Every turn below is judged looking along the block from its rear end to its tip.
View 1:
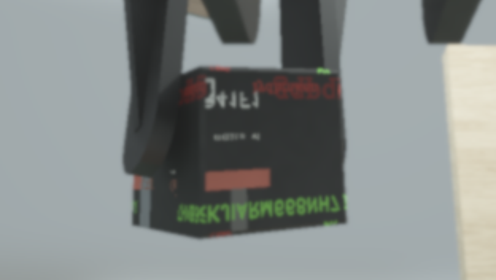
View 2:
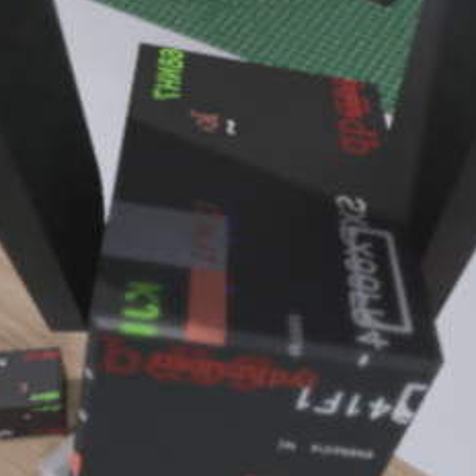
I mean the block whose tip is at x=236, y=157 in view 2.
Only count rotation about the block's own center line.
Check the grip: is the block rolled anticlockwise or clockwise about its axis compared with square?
Clockwise
